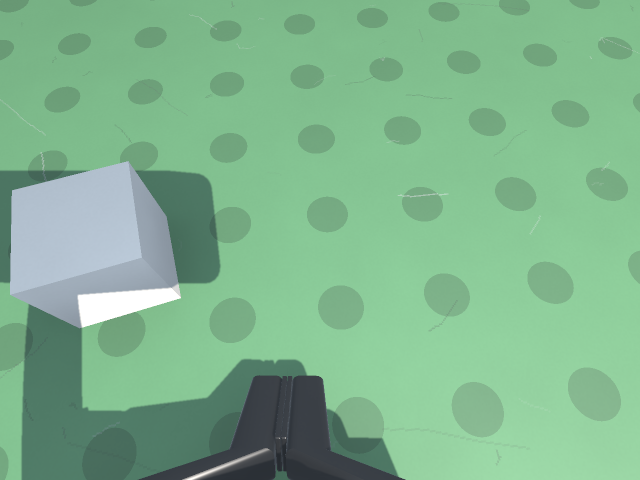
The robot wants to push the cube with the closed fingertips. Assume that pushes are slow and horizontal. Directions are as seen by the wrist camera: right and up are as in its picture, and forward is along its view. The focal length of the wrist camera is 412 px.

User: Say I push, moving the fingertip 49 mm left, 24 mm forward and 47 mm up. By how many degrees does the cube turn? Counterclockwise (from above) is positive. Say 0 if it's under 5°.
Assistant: 27
